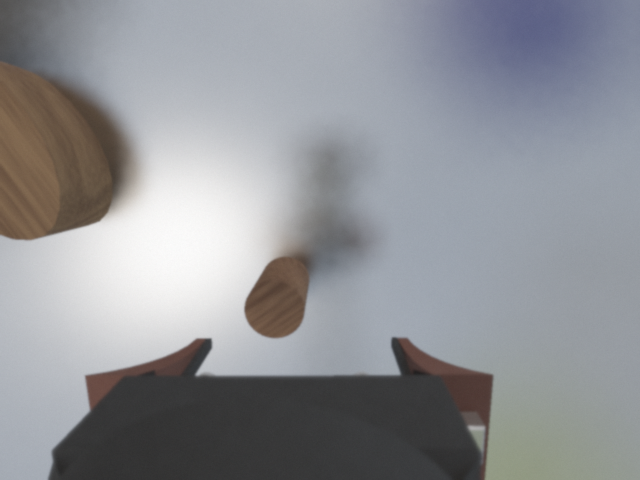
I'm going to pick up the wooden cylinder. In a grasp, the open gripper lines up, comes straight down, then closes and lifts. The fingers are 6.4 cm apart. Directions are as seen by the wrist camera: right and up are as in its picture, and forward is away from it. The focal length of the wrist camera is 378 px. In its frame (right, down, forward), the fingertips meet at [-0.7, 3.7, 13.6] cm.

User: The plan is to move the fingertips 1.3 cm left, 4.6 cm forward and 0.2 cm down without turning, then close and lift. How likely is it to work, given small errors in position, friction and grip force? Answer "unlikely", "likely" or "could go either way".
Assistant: could go either way

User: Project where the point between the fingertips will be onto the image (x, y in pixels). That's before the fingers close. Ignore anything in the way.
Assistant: [279, 321]

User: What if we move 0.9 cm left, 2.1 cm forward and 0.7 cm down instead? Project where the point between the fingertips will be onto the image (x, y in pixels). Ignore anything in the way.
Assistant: [281, 346]

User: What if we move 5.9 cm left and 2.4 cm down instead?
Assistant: [136, 408]
